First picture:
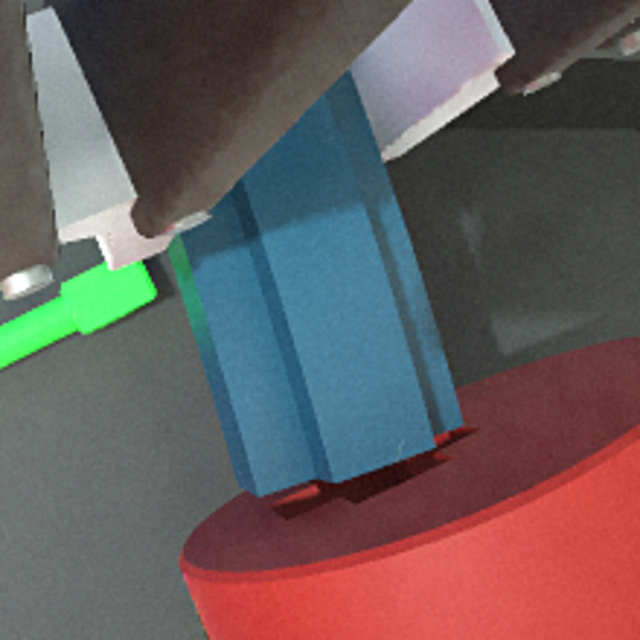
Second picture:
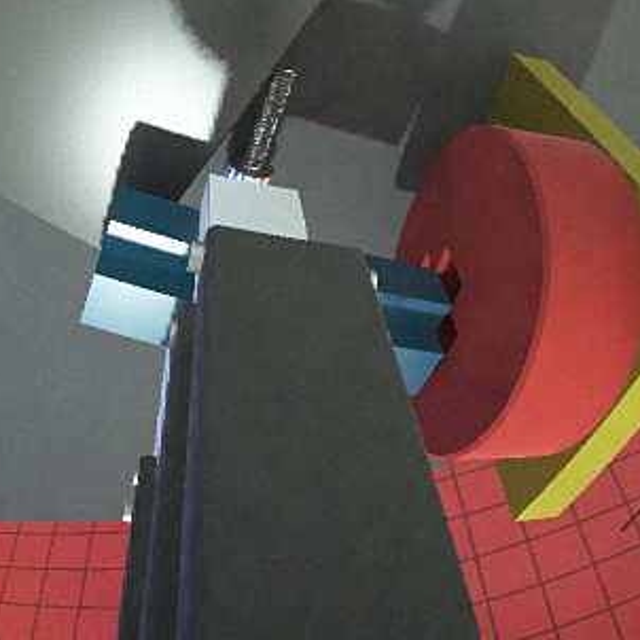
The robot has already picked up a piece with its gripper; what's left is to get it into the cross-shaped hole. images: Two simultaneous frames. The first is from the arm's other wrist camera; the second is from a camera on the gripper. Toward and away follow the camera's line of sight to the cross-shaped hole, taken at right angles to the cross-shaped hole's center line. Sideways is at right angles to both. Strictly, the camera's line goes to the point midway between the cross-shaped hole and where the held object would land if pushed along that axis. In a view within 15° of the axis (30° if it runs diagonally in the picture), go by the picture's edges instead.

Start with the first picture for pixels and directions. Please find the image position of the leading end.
[349, 457]
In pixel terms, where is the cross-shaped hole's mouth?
[372, 469]
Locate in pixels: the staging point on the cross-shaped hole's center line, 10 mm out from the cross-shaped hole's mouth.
[346, 402]
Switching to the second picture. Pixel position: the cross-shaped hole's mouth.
[430, 311]
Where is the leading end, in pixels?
[415, 332]
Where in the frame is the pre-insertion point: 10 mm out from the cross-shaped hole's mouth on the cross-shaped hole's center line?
[391, 307]
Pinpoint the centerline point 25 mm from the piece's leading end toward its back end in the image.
[315, 313]
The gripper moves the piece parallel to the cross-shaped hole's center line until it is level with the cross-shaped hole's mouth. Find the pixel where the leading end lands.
[429, 333]
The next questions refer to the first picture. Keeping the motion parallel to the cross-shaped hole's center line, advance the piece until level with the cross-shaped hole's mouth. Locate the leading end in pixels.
[359, 483]
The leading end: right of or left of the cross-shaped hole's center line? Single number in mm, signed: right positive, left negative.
-2.3
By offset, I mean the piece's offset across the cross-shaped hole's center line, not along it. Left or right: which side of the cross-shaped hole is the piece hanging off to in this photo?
left
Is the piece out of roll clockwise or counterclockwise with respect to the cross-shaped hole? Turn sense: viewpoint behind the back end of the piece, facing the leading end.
Counterclockwise
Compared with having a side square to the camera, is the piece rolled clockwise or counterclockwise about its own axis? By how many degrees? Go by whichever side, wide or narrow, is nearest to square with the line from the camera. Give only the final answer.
16.1 degrees counterclockwise
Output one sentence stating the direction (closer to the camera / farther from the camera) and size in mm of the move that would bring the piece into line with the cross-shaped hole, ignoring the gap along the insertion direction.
Move it 4.9 mm farther from the camera.
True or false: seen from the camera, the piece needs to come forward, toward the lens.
False
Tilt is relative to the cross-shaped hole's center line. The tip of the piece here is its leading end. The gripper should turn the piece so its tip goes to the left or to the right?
So the tip goes to the right.
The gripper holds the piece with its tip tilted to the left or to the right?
The tip is tilted to the left.
